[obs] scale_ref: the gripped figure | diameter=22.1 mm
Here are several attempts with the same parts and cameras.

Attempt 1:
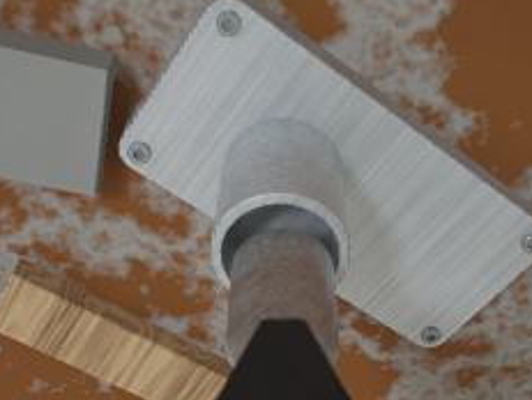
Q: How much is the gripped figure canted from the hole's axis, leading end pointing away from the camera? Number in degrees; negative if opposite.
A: -2

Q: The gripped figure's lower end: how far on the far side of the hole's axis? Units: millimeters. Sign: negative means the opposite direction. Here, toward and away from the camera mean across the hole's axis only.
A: 3

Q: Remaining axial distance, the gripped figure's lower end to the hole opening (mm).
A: 1 mm

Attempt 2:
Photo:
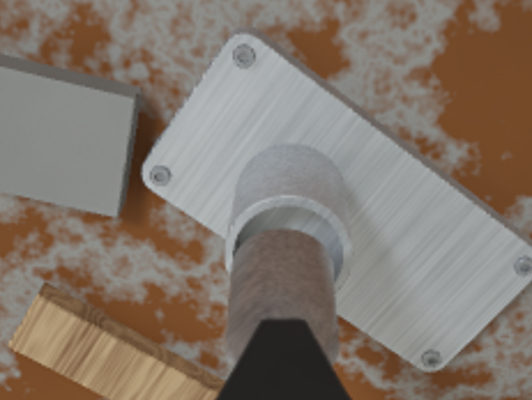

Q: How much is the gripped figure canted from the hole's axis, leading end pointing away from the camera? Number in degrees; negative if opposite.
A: -10

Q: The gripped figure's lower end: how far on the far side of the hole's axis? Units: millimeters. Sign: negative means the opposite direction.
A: -4

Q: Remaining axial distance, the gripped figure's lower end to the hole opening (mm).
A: 14 mm
